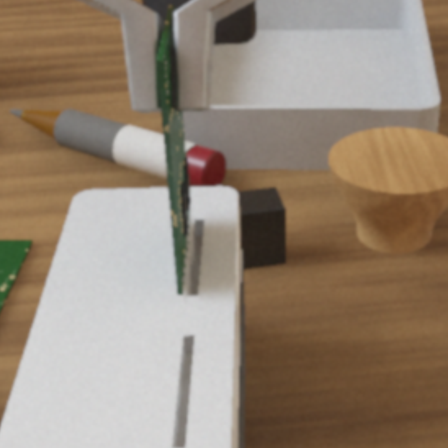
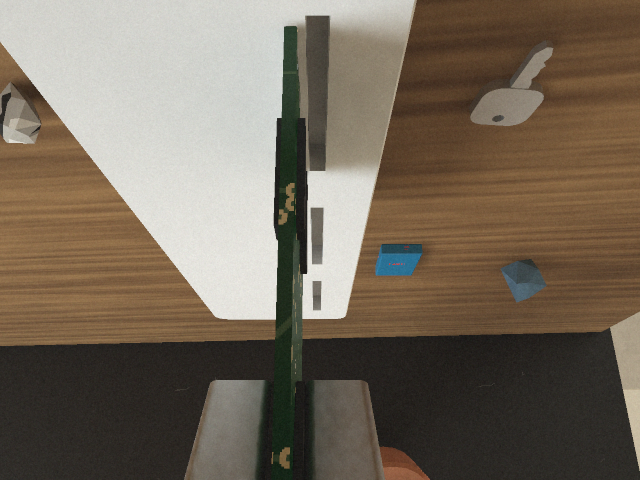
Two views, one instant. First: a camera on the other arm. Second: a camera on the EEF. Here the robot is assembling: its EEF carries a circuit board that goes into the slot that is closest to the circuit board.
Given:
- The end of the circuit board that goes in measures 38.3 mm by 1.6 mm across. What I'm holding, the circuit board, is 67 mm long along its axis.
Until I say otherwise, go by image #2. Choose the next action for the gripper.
Shift the circuit board 3.3 mm to the right and 0.8 mm nearer to the camera. Then slide it straight in.
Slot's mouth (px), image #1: x=196, y=255
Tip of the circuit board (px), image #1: x=184, y=256
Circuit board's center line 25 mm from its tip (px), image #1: x=178, y=179
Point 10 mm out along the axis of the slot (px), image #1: x=194, y=225
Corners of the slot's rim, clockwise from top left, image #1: x=194, y=219, x=204, y=218, x=198, y=295, x=186, y=296
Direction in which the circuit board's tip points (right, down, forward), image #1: [0.05, 0.83, 0.55]
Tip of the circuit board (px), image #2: x=296, y=113
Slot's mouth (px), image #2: x=317, y=110
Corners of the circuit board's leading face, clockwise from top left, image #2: x=284, y=25, x=297, y=25, x=303, y=171, x=295, y=171
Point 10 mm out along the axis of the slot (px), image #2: x=317, y=167
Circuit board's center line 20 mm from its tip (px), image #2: x=294, y=232
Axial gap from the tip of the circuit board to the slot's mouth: 0.2 mm
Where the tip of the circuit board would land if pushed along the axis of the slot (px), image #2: x=296, y=112
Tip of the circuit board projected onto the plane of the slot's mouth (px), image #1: x=184, y=256
